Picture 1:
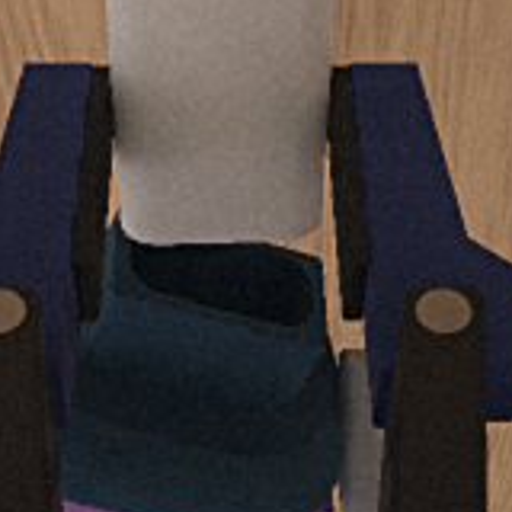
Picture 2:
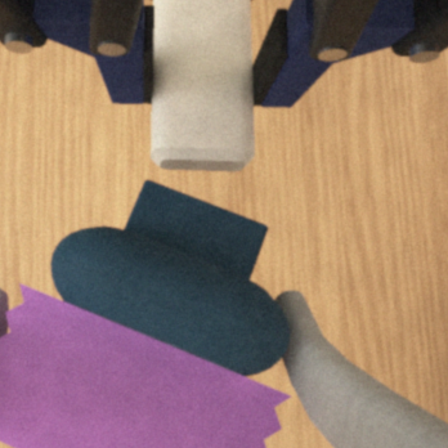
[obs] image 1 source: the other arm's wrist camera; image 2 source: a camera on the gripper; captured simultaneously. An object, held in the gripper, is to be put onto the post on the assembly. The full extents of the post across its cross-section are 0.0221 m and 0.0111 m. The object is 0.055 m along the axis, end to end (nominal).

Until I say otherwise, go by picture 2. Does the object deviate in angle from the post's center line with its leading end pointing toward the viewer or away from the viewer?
Away

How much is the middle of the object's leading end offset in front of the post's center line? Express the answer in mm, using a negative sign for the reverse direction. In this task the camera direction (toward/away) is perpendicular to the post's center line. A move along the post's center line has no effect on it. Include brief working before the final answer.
Picture 2: leading end at (203, 212), post at (202, 165)
Picture 1: leading end at (223, 273), post at (220, 219)
Let g be the gap along the axis, d the offset away from picture 2's camera, and s the offset to the right in picture 2
s ≈ 0.2 mm
In picture 2 it looks 9.9 mm out along the axis: 0.95 g + 0.31 d = 9.9
In picture 1 it looks 6.5 mm out along the axis: 0.7 g - 0.71 d + 0.07 s = 6.5
Solving: g = 10.1 mm, d = 0.9 mm
Final answer: -0.9

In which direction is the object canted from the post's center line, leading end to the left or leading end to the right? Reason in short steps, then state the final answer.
Leading end at (203, 212)
30 mm back along its center line: (150, 346)
If it were straight, that would be at (204, 358)
The difference has a component of 53.8 px to the left
At about 5.02 px/mm, that's 53.8 / 5.02 = 10.7 mm
Its tail end leans asin(10.7 / 30) = 21° that way, so its leading end points to the right
Final answer: Right
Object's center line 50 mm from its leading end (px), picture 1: (95, 494)
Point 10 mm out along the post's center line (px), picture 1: (221, 278)
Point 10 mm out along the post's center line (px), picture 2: (202, 210)
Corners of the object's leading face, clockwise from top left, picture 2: (145, 177), (270, 225), (256, 243), (145, 200)
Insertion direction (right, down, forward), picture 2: [0.01, -0.97, 0.25]
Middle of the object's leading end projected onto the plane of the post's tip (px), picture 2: (203, 166)
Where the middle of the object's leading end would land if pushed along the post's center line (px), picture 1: (223, 213)

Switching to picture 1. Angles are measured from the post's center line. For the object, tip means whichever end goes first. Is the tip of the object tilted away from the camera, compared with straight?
Yes

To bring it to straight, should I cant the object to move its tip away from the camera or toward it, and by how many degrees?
Tip toward the camera, 2°
